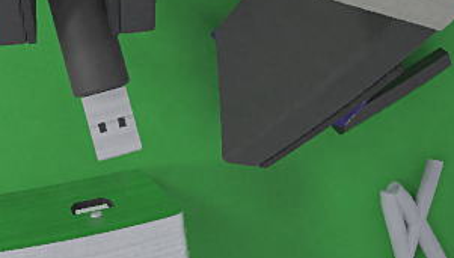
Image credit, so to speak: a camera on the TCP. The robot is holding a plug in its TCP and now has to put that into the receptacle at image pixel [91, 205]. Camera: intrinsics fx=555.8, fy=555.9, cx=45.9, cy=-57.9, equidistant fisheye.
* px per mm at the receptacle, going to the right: 5.0
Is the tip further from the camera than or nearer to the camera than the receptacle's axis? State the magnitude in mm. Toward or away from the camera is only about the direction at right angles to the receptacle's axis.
nearer, 8.1 mm
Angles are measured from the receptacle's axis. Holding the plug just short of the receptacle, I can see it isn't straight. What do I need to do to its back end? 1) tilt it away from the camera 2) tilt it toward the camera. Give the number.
2
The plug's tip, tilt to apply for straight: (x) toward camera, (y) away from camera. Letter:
y
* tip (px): (119, 152)
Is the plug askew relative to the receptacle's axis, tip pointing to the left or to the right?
right
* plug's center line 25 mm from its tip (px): (83, 22)
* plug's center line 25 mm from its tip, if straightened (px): (96, 19)
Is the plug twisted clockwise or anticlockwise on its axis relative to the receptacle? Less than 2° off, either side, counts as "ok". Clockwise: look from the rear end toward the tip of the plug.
clockwise
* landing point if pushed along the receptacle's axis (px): (129, 212)
